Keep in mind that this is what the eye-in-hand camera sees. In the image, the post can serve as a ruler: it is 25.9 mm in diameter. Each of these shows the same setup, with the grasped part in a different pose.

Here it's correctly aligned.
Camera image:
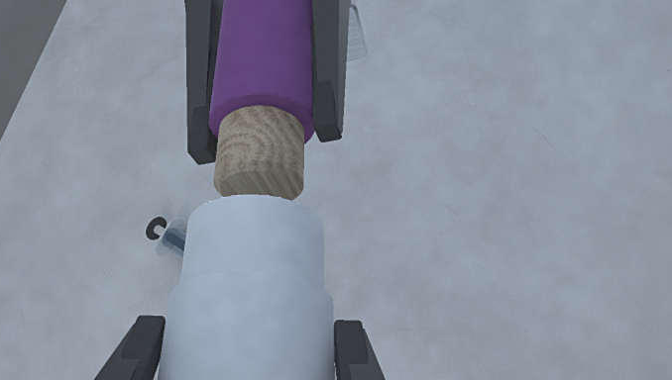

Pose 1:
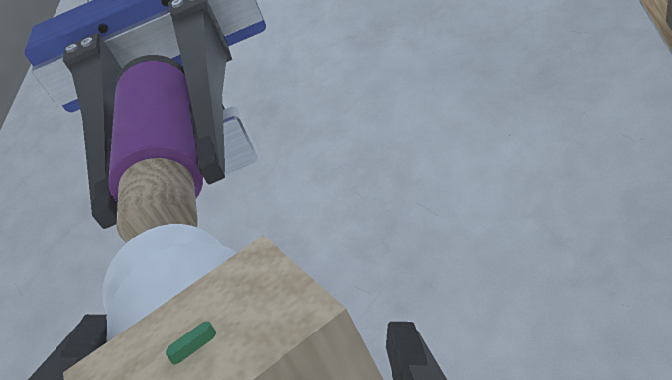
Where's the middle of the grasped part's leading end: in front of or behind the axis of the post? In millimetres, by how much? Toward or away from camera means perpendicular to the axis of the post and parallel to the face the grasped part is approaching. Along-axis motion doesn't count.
2.4 mm in front

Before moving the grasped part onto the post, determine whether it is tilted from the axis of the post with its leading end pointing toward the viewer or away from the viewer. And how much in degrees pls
24 degrees away

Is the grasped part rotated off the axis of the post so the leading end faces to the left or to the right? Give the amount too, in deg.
12 degrees left
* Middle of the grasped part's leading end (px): (169, 284)
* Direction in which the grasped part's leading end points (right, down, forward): [-0.43, -0.19, 0.88]

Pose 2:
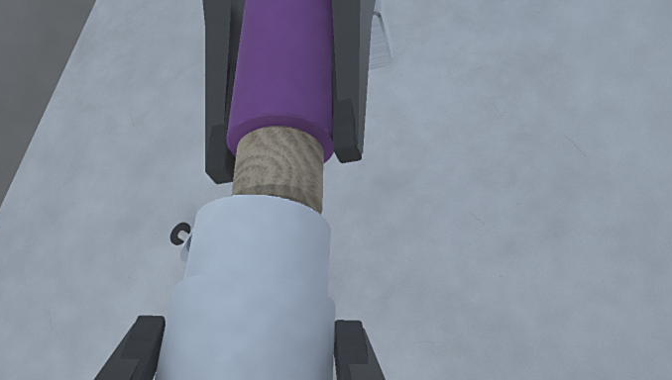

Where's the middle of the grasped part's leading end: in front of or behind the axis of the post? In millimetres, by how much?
1.2 mm in front

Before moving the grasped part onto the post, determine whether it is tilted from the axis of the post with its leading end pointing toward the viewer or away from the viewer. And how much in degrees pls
1 degree toward

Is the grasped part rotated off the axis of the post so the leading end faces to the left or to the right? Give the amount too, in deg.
2 degrees right
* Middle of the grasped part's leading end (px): (263, 226)
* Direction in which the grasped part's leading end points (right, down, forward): [0.08, -0.83, 0.56]

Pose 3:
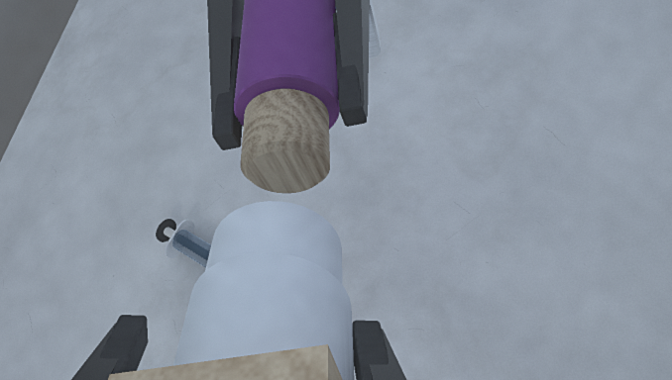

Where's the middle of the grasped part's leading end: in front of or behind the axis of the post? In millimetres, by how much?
12.7 mm behind

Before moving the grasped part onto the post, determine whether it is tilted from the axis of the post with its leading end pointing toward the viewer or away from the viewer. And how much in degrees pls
19 degrees away

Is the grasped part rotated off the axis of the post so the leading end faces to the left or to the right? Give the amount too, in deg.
3 degrees right
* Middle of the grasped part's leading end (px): (277, 249)
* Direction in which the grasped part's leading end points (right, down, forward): [0.05, -0.57, 0.82]

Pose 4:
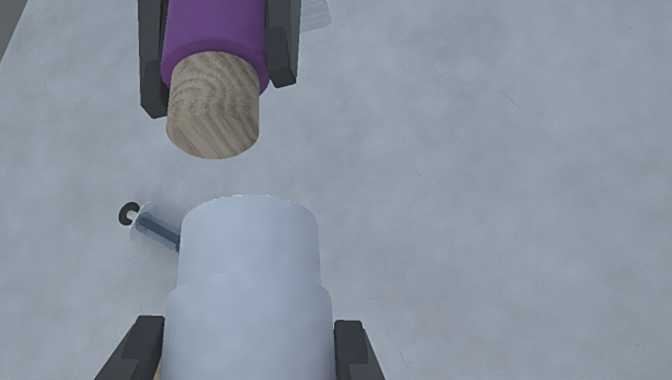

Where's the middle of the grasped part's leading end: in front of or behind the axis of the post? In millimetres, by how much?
10.3 mm behind

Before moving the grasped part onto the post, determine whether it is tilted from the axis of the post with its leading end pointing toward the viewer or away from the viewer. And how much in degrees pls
0 degrees

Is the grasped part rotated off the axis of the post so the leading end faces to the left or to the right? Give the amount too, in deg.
0 degrees
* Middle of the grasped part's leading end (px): (250, 227)
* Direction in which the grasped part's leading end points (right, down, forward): [-0.04, -0.82, 0.57]

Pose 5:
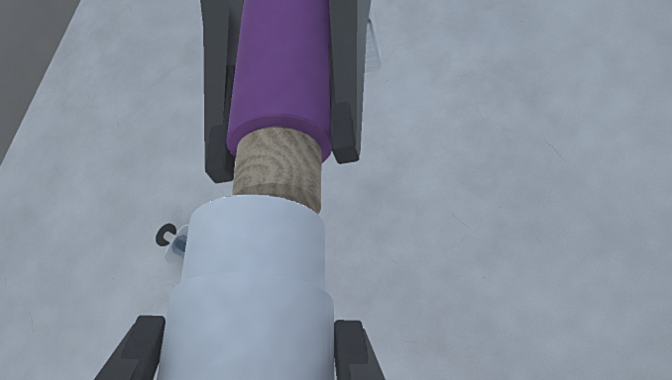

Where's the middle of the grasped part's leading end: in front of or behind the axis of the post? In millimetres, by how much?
3.9 mm in front

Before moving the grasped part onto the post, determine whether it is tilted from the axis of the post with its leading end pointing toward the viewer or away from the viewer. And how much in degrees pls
1 degree toward

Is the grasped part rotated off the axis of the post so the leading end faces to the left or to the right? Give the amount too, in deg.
0 degrees
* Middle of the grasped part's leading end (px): (257, 227)
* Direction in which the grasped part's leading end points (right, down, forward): [0.03, -0.82, 0.57]

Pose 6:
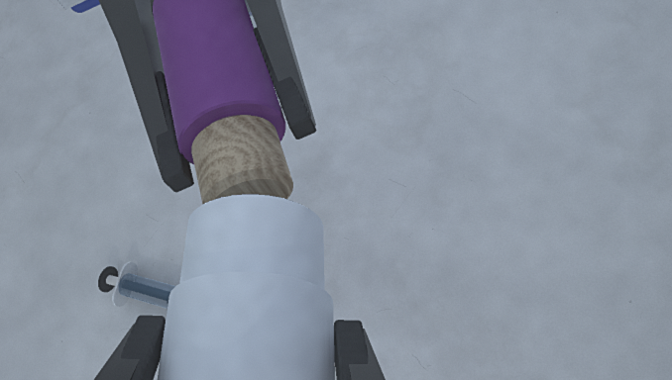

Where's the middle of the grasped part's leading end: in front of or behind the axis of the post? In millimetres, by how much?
2.1 mm behind

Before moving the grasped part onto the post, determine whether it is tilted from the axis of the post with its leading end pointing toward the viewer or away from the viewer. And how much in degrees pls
0 degrees

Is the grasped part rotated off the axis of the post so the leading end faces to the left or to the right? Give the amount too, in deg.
16 degrees right
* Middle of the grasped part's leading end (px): (256, 227)
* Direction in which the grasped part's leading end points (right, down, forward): [0.02, -0.82, 0.58]
